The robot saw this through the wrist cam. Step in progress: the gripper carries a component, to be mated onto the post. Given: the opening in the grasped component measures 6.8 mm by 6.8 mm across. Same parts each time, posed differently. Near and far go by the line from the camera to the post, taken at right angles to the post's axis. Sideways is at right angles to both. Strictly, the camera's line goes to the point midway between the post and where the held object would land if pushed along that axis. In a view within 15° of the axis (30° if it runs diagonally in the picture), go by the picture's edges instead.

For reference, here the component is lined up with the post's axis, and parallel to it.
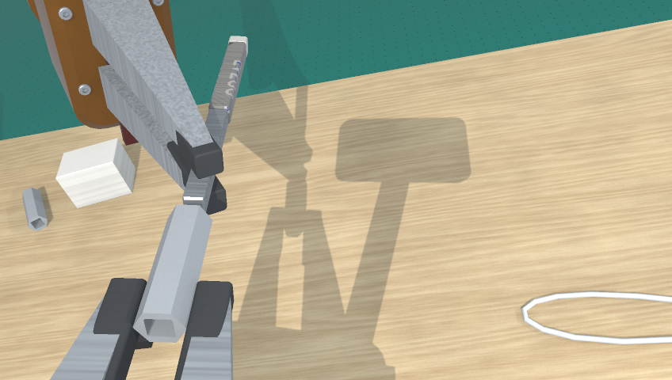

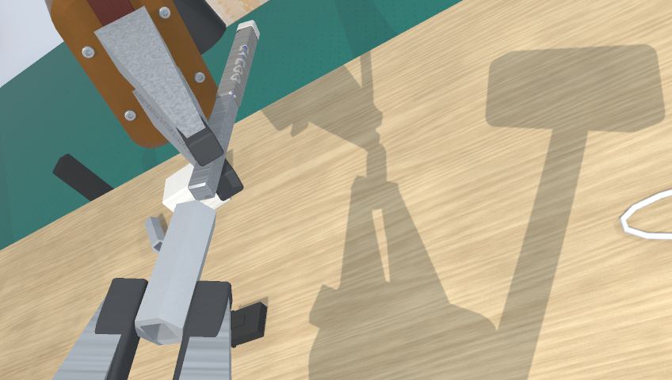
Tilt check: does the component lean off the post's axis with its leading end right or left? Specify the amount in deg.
right, 1°
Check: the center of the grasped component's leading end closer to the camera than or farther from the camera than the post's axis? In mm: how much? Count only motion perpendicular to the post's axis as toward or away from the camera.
closer, 3.3 mm
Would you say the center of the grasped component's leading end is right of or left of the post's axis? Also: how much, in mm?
right, 0.5 mm

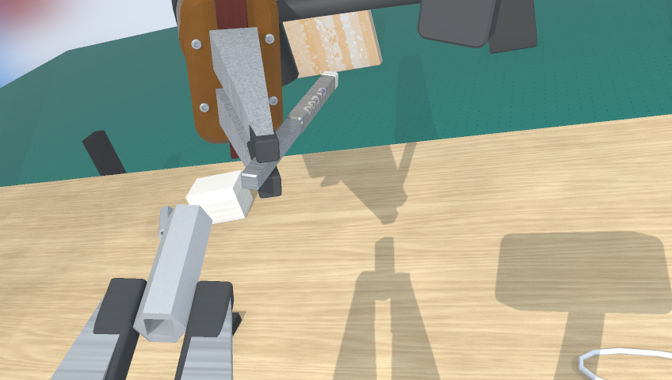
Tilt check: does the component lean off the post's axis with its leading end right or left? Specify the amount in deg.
left, 17°
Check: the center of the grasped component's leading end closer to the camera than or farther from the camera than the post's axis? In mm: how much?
closer, 9.4 mm
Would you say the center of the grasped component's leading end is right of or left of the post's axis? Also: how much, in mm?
left, 7.0 mm

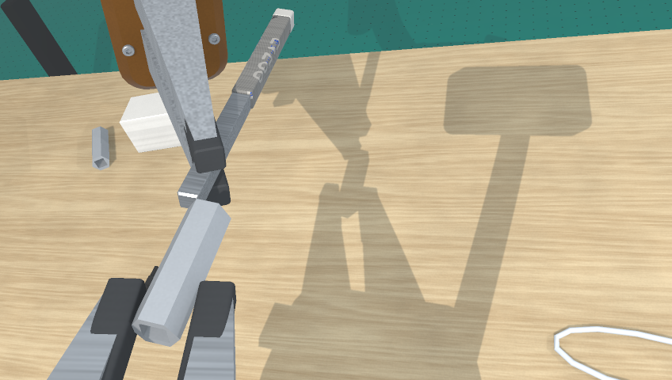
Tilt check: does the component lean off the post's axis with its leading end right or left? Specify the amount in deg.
left, 1°
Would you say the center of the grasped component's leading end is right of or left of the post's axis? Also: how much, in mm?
right, 6.5 mm

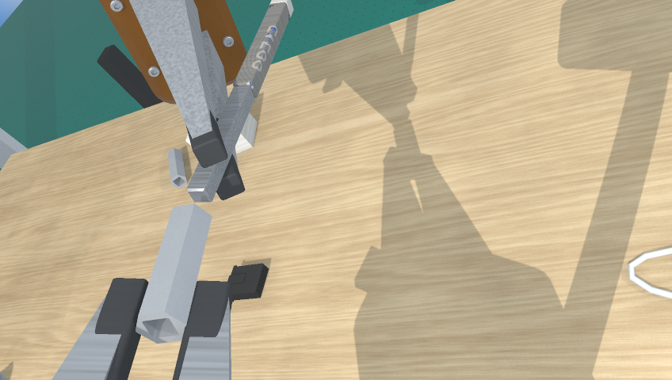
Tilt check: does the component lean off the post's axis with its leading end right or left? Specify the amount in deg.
left, 5°
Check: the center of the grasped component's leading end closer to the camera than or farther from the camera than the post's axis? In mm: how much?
closer, 3.3 mm
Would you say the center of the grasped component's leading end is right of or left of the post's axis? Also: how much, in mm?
right, 0.5 mm

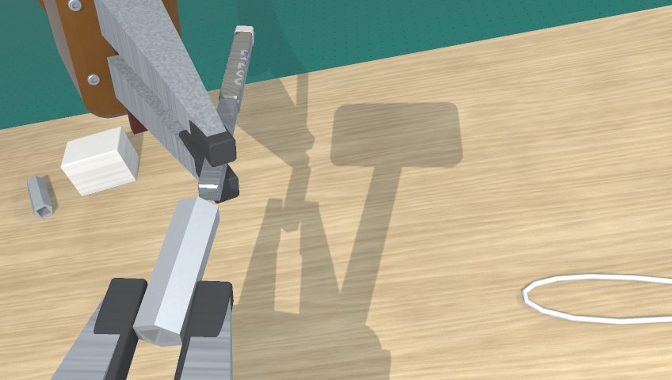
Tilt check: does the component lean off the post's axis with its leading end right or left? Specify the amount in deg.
right, 4°
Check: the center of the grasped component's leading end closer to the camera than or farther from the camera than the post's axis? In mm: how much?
closer, 5.6 mm
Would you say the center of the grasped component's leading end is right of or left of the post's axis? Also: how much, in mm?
left, 1.5 mm

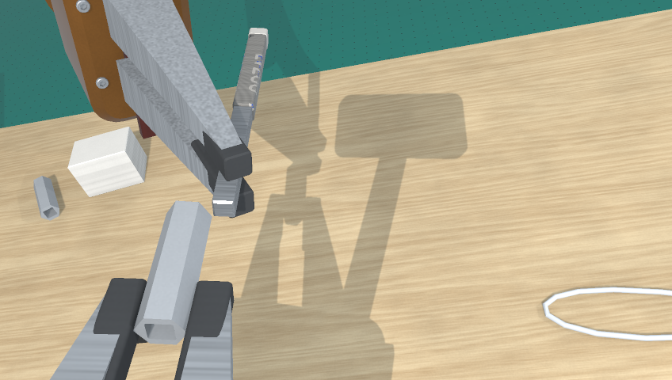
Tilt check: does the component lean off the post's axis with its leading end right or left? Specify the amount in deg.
left, 1°
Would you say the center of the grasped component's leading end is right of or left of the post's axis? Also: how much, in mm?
left, 9.0 mm

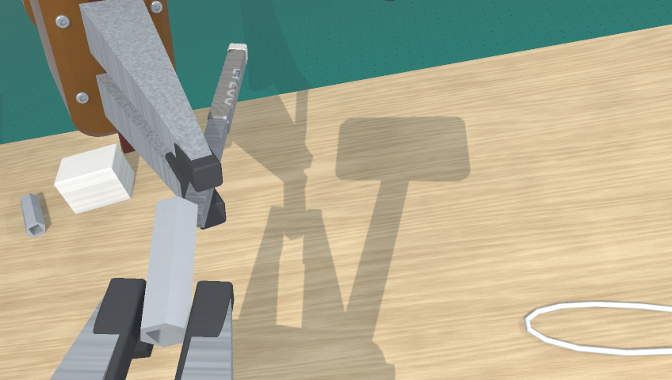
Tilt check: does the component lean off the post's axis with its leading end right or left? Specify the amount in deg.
left, 9°
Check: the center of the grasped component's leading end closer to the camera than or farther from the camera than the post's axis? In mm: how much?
closer, 4.0 mm
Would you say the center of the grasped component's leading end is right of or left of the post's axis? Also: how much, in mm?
left, 4.9 mm
